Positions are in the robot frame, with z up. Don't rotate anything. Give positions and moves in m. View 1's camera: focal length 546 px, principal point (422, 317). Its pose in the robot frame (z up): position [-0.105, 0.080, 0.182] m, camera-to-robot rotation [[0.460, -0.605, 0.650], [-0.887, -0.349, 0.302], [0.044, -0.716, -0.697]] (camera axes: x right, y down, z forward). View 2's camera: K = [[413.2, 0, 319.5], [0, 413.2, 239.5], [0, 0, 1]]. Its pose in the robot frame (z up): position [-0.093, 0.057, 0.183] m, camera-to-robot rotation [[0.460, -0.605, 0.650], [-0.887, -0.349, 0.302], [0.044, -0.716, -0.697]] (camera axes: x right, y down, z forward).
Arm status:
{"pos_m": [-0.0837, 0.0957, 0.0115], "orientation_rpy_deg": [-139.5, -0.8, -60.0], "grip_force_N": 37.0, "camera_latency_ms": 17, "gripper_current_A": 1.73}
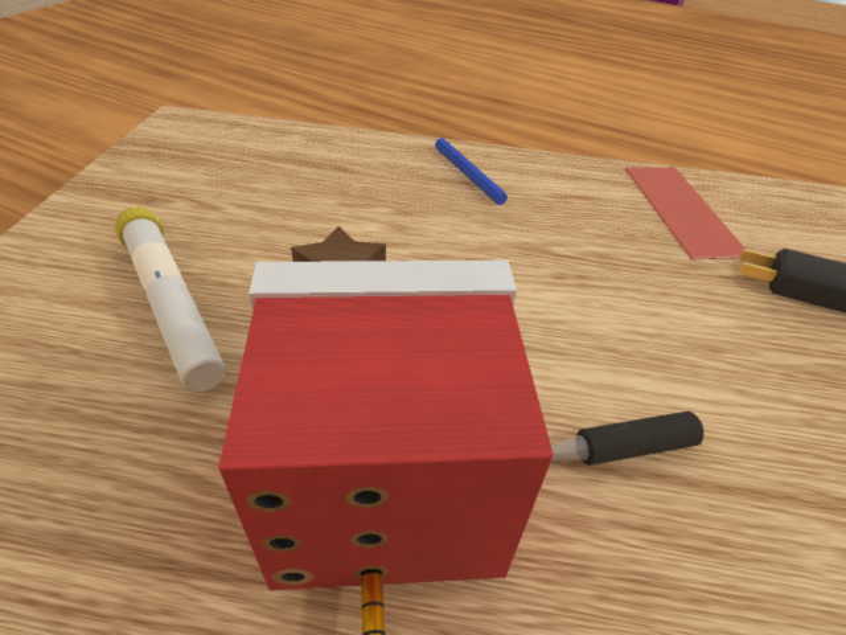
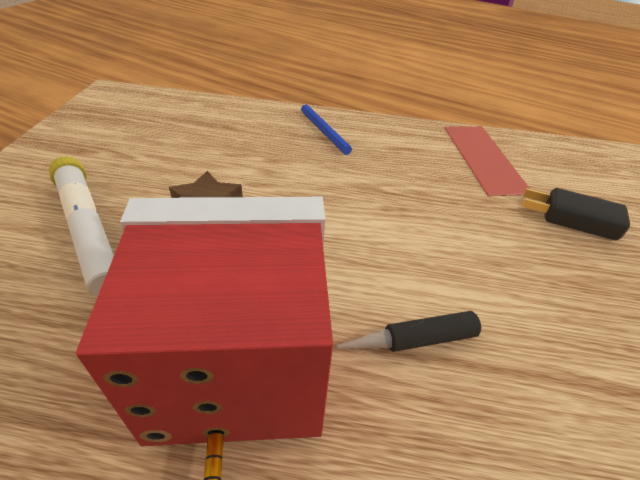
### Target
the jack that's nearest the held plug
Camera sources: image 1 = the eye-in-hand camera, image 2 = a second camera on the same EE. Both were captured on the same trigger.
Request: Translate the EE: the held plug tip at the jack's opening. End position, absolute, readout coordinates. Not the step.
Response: [-0.0834, 0.0959, 0.0122]
